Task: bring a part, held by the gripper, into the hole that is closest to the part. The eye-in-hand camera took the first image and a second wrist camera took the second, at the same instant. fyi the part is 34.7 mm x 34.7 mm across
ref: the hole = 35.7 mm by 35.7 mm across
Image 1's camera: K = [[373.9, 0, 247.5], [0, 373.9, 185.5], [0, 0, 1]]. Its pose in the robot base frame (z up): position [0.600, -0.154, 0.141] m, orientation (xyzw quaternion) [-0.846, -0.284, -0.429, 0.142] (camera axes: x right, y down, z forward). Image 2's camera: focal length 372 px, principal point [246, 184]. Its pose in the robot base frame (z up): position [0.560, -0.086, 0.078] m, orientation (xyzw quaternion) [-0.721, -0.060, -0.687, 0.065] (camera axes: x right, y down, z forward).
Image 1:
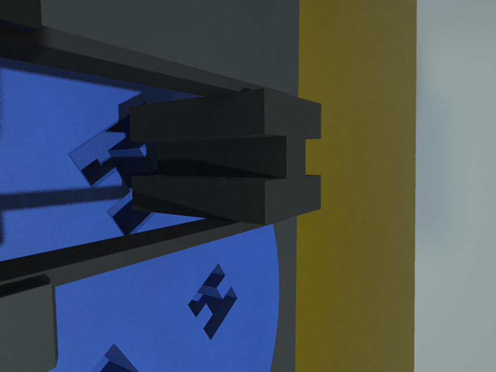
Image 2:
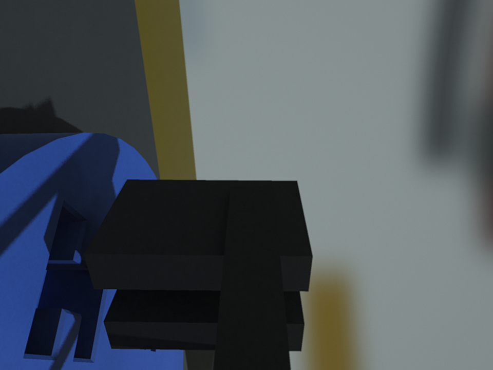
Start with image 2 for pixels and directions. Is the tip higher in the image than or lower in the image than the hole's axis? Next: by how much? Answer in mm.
higher, 8.0 mm
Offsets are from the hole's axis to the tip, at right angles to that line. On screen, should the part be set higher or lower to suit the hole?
lower
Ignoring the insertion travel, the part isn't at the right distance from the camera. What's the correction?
Bring it closer to the camera.
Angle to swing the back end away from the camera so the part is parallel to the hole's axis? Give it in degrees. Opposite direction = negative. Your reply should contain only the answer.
-2
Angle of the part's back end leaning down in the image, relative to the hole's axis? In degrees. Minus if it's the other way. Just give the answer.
1
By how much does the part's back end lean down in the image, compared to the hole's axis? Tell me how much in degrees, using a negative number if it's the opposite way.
1
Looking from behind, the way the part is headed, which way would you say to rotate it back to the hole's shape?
Counterclockwise.
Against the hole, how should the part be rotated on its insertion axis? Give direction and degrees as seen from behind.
Anticlockwise 32°
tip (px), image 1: [169, 158]
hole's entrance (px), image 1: [136, 169]
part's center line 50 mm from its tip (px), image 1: [287, 157]
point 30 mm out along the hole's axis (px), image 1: [194, 167]
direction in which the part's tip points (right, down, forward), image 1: [-0.82, -0.04, 0.57]
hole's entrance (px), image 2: [80, 287]
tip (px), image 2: [119, 259]
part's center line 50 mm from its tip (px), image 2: [288, 261]
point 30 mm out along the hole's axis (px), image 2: [184, 288]
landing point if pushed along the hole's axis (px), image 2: [87, 259]
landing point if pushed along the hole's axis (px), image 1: [152, 159]
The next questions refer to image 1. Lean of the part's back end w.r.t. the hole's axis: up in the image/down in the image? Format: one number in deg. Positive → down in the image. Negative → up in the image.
2
